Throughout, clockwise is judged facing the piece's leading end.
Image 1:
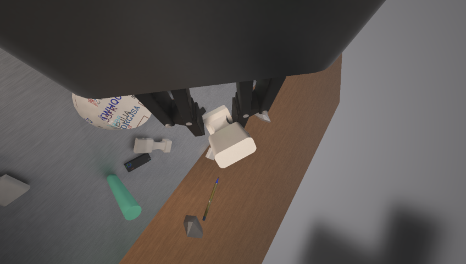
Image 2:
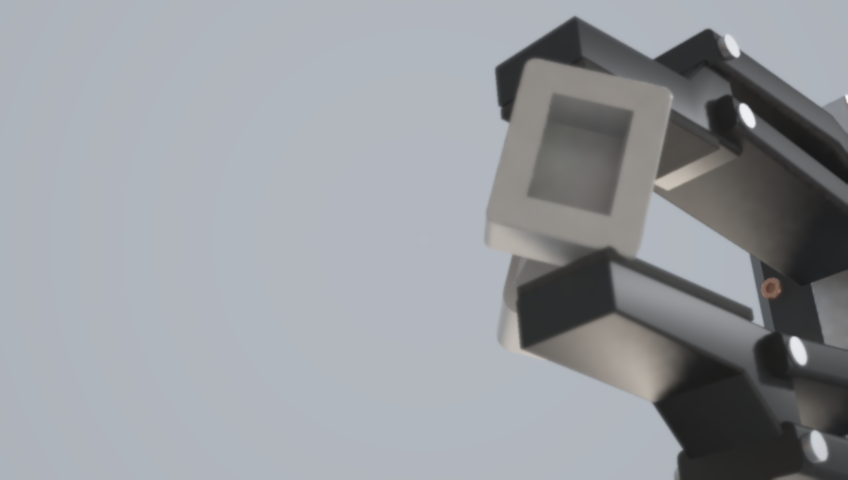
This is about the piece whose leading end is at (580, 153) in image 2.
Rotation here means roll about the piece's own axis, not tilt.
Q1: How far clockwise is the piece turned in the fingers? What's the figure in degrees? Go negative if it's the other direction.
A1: +18
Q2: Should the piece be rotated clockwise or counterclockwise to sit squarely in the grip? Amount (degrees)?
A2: Counterclockwise, 18°
